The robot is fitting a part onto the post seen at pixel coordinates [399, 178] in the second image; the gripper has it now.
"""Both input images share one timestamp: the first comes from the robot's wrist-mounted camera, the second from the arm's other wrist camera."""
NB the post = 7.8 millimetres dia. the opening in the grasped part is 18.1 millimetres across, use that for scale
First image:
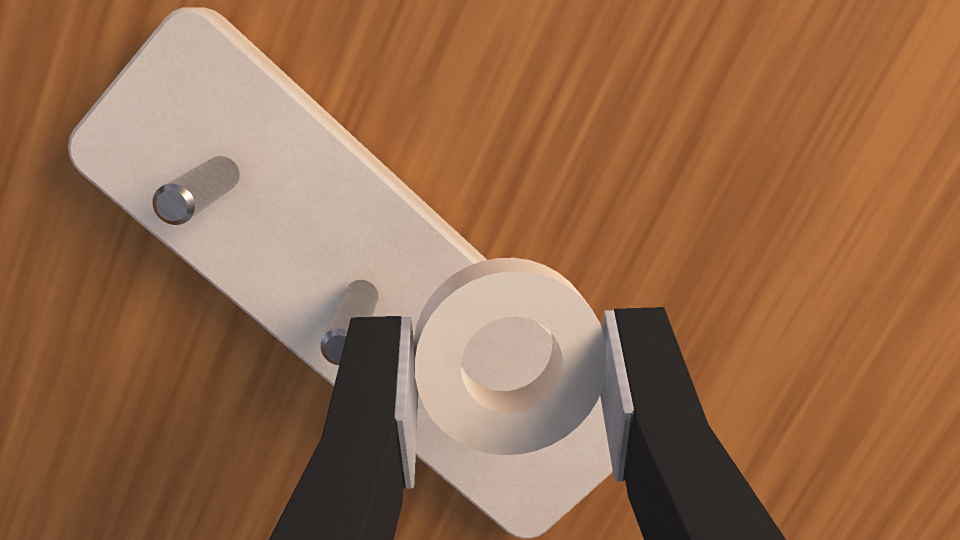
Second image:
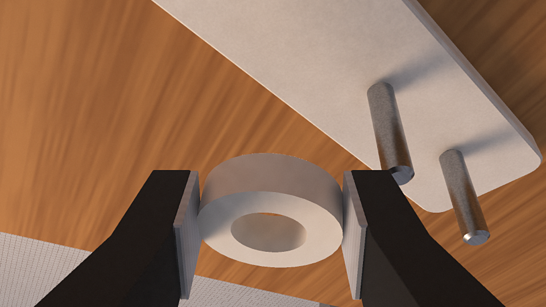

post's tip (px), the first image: [339, 349]
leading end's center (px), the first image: [504, 346]
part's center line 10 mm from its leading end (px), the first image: [511, 364]
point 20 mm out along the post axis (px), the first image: [321, 392]
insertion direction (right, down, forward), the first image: [0.00, -0.29, 0.96]
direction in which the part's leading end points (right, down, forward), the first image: [-0.10, -0.24, 0.97]
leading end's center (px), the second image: [272, 196]
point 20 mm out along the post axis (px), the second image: [415, 248]
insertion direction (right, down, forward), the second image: [-0.01, -0.75, 0.66]
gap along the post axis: 4.4 mm
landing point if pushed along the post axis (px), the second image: [272, 182]
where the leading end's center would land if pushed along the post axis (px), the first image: [504, 337]
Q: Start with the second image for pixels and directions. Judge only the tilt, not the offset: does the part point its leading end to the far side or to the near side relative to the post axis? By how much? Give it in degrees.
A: near side, 1 degree
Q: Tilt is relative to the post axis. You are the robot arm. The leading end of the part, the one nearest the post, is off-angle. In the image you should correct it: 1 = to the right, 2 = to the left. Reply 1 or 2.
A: 2
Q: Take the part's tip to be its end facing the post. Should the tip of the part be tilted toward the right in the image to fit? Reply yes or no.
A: no
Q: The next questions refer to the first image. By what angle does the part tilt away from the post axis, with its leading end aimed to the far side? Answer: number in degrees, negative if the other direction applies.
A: 3
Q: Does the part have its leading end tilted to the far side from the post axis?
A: yes
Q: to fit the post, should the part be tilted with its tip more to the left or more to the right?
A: right
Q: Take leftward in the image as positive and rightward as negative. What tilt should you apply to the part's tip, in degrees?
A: -5°
